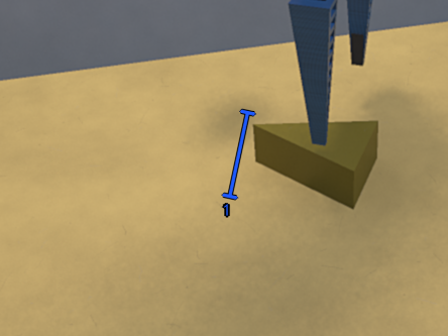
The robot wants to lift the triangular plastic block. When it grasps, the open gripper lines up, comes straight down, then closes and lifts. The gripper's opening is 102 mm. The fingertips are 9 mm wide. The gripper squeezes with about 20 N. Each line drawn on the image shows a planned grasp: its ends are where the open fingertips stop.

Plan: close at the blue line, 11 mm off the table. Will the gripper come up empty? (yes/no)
yes
